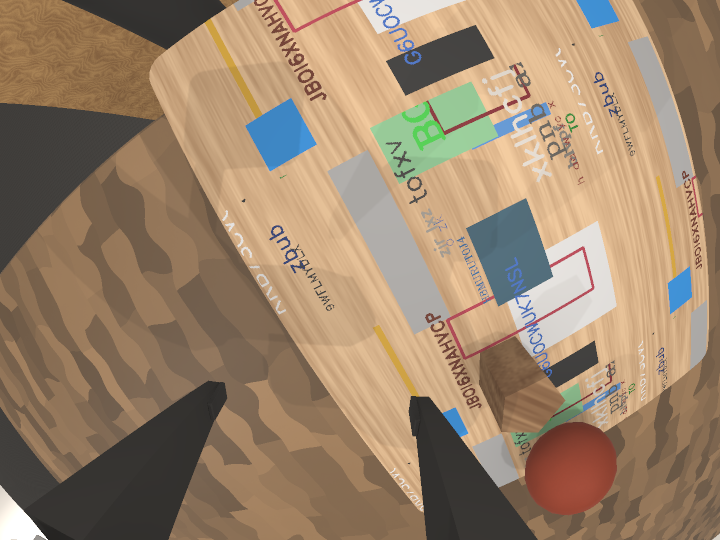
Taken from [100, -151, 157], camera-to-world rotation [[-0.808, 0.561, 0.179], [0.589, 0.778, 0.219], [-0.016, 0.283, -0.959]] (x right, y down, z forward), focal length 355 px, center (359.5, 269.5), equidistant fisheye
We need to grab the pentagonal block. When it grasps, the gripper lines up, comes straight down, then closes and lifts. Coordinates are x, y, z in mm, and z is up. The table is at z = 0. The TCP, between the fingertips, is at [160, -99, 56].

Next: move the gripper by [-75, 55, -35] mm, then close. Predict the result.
A finger catches its edge, and pushes it aside.

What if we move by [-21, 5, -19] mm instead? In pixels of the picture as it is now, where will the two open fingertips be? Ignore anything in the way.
[285, 348] and [454, 355]

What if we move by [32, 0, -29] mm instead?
[204, 382] and [343, 396]

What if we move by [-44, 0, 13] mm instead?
[310, 352] and [530, 356]

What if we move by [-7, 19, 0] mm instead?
[273, 418] and [450, 425]
